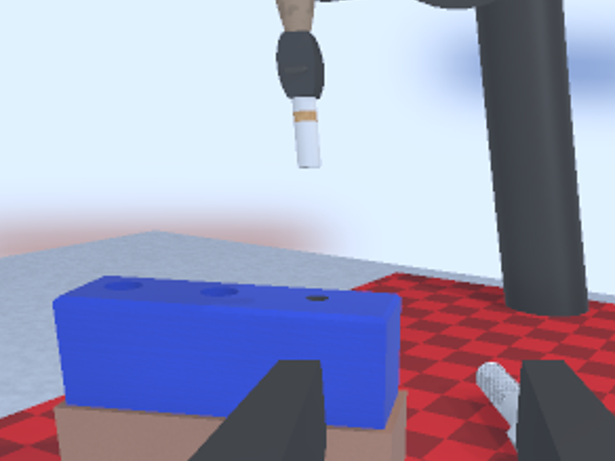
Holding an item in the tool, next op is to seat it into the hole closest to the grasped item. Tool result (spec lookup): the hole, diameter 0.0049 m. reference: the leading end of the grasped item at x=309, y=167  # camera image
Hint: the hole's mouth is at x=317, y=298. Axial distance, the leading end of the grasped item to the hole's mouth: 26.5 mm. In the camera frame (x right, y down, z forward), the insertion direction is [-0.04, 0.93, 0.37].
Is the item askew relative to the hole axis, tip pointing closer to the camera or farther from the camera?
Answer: closer
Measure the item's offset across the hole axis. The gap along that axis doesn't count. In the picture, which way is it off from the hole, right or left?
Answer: left
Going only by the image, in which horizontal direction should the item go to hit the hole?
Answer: Rightward
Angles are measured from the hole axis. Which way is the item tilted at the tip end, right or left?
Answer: Right
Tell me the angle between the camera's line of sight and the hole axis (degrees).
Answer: 76°
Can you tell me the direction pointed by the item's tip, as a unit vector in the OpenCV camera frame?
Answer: [0.06, 0.97, 0.23]
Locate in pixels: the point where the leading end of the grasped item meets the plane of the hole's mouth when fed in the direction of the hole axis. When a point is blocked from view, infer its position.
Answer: x=311, y=297
